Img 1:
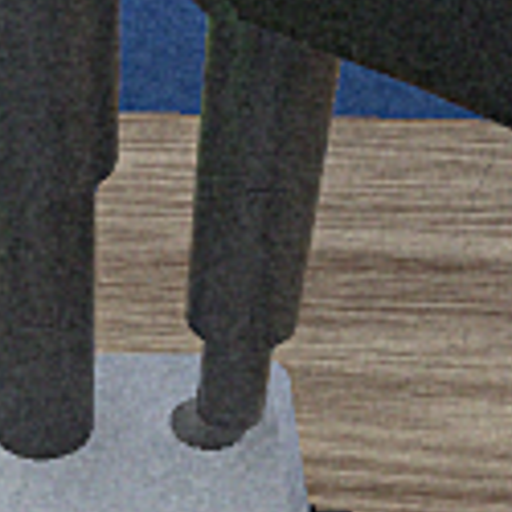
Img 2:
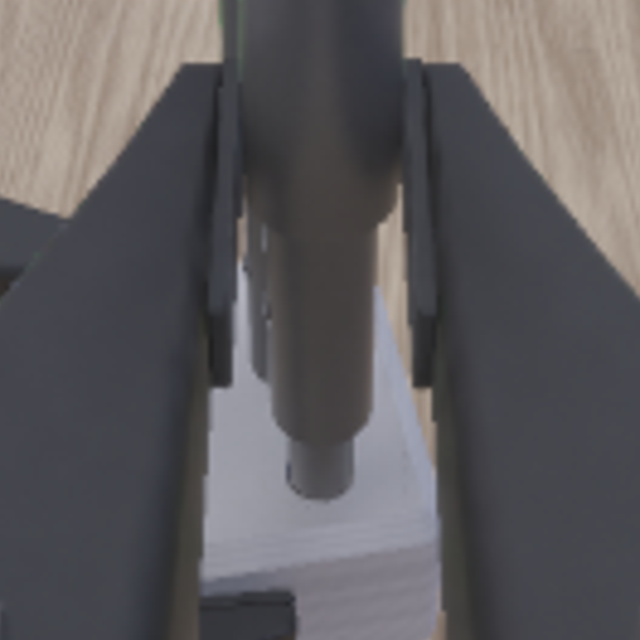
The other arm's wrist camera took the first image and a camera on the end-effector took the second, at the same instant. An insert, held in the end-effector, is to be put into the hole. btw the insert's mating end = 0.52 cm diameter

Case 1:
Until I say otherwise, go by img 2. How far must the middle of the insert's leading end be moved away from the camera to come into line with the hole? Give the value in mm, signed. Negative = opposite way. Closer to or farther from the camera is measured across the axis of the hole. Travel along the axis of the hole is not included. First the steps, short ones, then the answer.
Img 2: tip at (321, 475), hole at (320, 471)
Img 1: tip at (230, 409), hole at (208, 422)
Let g be the gap along the axis, d the offset away from img 2's camera, and s the offset to the right in img 2
s ≈ 0.1 mm
In img 2 it looks -0.3 mm out along the axis: 0.59 g + 0.81 d = -0.3
In img 1 it looks 1.5 mm across the axis (right is positive): -1.0 d + 0.05 s = 1.5
Solving: g = 1.5 mm, d = -1.5 mm
Answer: 1.5
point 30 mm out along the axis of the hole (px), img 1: (245, 60)
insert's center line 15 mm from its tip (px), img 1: (249, 247)
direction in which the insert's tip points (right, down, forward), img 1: [0.00, 0.64, 0.77]
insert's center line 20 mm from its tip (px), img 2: (321, 313)
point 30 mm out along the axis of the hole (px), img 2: (321, 219)
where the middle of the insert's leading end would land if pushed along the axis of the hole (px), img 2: (321, 487)
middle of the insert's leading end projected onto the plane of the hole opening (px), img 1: (228, 424)
